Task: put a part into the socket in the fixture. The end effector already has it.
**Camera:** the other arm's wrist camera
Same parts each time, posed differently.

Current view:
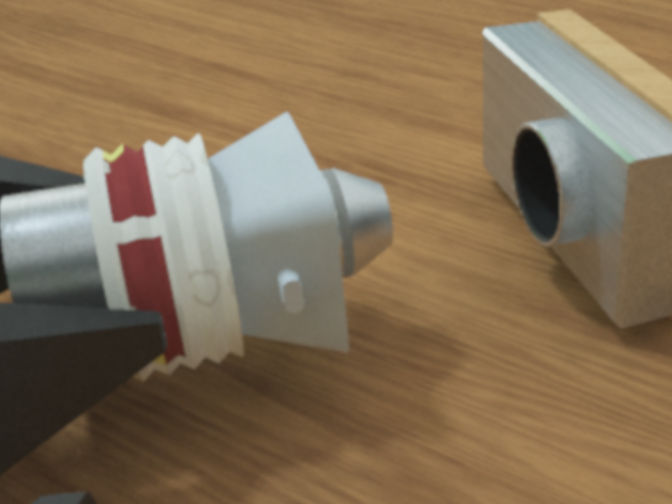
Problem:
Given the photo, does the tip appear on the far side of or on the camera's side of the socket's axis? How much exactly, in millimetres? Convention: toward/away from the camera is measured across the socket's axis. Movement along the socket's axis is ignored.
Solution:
5.4 mm to the camera's side
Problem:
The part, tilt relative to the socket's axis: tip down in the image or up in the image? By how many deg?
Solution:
0 deg
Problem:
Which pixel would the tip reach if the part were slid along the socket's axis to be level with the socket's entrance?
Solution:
(542, 184)

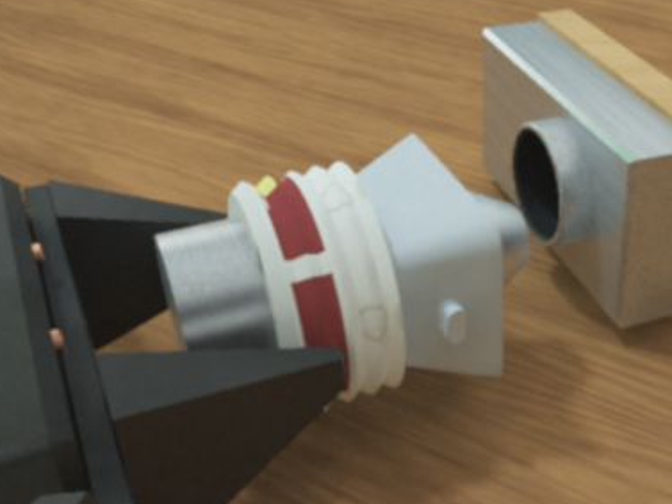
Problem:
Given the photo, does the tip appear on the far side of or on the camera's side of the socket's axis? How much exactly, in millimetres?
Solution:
19.8 mm to the camera's side
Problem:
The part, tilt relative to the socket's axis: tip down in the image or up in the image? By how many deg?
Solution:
3 deg up
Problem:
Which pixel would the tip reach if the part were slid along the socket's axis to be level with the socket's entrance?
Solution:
(570, 223)

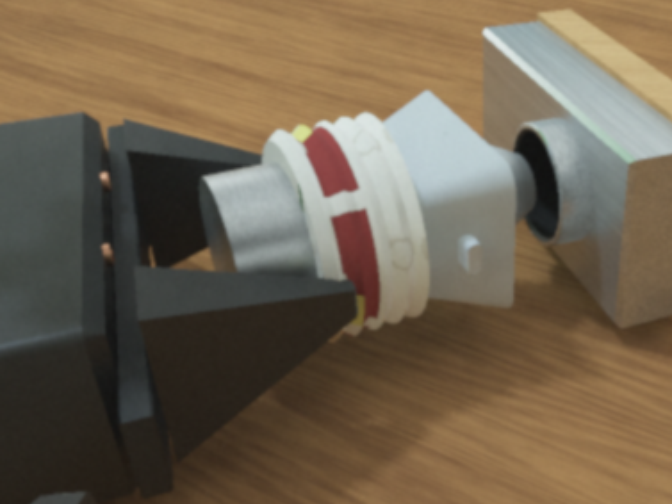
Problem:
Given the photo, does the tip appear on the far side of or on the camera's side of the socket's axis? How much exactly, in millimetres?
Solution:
1.6 mm to the far side
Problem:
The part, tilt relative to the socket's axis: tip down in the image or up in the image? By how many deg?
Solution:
3 deg up
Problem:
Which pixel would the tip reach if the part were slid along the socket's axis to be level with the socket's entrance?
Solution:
(532, 180)

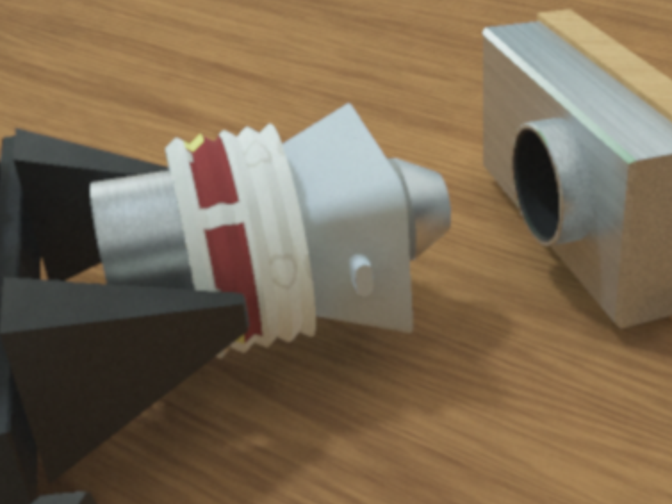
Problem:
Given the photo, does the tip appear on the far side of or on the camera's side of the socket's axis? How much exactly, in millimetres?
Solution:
0.4 mm to the far side
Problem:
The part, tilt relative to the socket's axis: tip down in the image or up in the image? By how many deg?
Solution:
0 deg
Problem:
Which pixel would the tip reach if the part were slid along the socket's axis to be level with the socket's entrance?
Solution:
(534, 184)

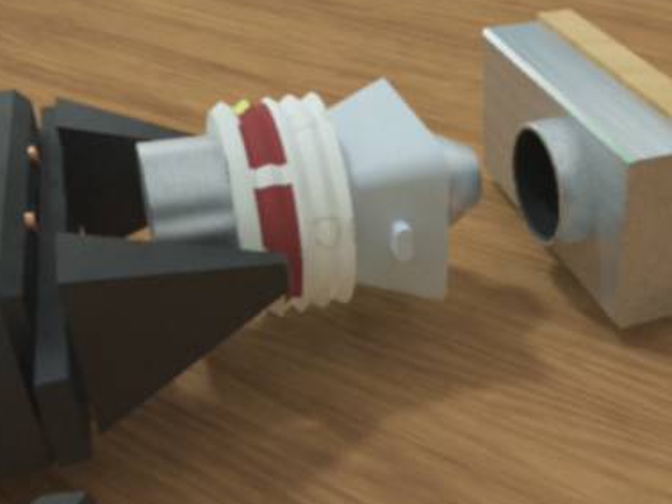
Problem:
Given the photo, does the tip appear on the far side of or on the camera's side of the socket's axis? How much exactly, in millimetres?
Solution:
3.1 mm to the far side
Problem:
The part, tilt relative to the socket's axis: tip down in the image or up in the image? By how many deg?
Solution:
1 deg down
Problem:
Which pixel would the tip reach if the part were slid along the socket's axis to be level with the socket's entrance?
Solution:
(527, 166)

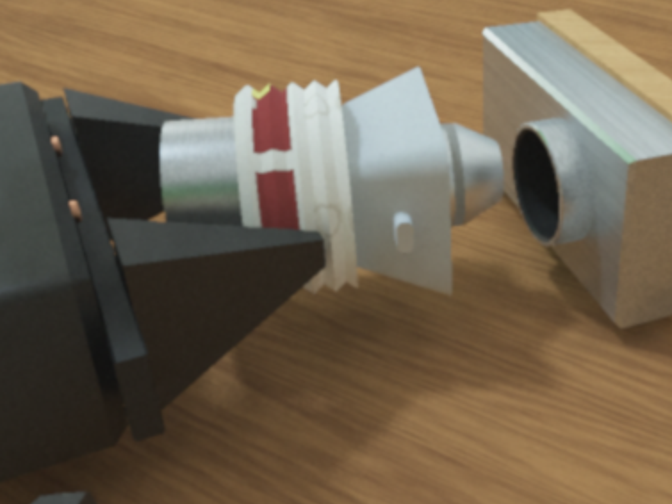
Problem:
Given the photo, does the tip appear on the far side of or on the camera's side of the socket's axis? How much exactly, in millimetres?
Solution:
3.6 mm to the camera's side
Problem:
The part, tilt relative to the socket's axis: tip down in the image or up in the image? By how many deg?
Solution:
5 deg down
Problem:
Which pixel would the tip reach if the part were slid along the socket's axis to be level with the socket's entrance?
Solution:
(535, 163)

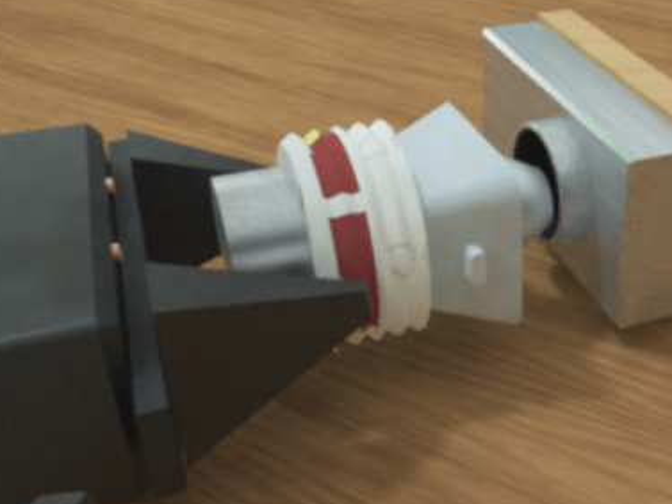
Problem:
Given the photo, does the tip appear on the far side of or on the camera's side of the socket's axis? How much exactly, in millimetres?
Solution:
7.1 mm to the camera's side
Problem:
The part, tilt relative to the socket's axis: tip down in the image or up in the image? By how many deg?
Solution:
0 deg
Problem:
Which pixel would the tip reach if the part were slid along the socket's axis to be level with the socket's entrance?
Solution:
(546, 196)

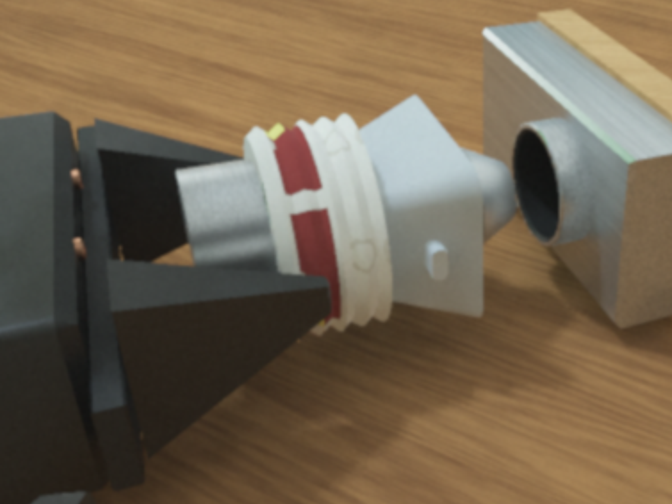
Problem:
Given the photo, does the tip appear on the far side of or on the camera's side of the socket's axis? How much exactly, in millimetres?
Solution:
0.0 mm
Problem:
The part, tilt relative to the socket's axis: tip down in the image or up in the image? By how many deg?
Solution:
0 deg
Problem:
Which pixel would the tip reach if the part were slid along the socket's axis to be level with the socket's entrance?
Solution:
(535, 185)
